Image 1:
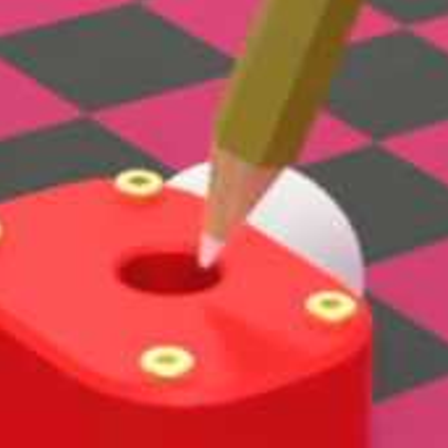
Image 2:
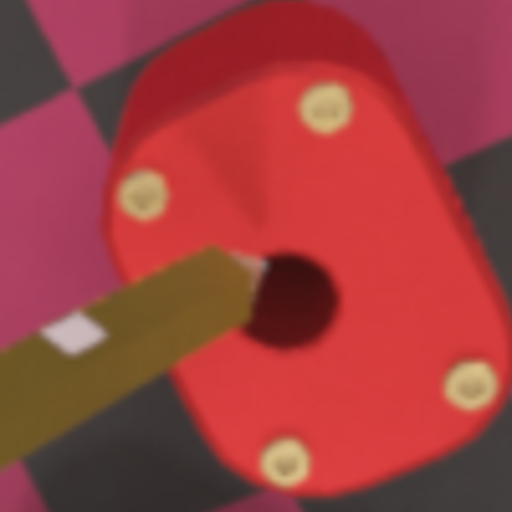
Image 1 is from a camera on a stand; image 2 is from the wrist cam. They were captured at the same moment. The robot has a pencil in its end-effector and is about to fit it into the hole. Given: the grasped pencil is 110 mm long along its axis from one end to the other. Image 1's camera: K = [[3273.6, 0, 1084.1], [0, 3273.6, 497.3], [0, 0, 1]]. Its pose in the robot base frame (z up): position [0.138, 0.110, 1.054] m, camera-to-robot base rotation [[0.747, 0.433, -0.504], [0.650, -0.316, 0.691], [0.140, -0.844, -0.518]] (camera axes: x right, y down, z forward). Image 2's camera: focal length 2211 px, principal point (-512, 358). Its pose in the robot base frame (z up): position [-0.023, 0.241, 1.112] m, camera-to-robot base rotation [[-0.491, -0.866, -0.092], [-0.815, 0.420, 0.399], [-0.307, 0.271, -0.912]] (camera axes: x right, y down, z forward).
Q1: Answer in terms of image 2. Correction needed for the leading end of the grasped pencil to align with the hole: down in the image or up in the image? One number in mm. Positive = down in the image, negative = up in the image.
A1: 4.1
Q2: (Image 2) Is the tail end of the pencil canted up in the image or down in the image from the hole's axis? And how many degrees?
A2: 0.3 degrees up
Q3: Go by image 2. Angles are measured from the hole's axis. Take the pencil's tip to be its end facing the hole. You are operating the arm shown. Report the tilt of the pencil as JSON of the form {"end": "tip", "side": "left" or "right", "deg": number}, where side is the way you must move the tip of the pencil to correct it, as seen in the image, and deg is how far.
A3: {"end": "tip", "side": "left", "deg": 19.3}
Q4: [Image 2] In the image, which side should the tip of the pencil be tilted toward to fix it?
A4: Left
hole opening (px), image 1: (170, 269)
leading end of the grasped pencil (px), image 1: (204, 263)
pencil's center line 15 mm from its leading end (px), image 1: (266, 112)
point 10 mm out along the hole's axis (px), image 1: (169, 164)
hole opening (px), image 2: (283, 303)
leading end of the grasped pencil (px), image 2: (259, 263)
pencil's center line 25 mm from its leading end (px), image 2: (149, 324)
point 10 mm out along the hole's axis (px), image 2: (286, 333)
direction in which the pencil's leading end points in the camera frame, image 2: [0.60, -0.22, 0.76]
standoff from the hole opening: 2.7 mm
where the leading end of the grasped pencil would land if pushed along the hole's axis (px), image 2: (258, 255)
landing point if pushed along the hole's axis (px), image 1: (204, 291)
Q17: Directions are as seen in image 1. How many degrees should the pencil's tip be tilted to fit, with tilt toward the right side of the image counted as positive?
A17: 19.3°
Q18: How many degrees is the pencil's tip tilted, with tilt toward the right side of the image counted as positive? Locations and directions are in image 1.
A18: -19.3°
